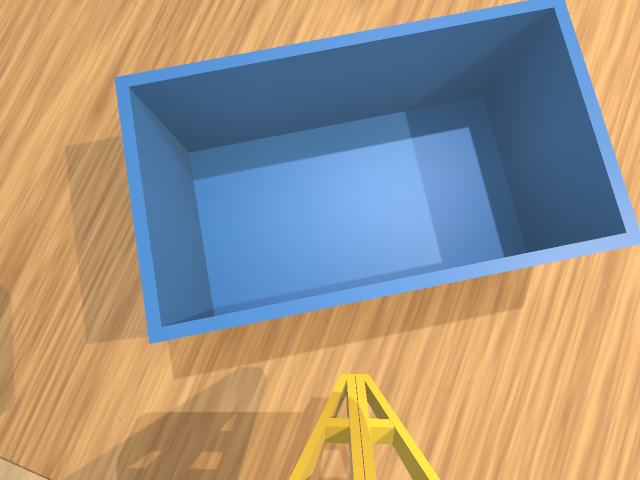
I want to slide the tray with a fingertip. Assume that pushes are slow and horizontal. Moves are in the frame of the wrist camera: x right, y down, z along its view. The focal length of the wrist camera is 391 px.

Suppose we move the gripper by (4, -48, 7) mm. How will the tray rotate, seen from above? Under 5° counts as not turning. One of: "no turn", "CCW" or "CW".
no turn

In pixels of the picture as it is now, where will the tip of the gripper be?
(365, 219)

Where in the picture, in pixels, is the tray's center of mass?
(358, 189)

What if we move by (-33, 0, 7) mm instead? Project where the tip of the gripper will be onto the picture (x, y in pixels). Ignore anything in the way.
(247, 373)

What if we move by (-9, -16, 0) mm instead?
(324, 327)
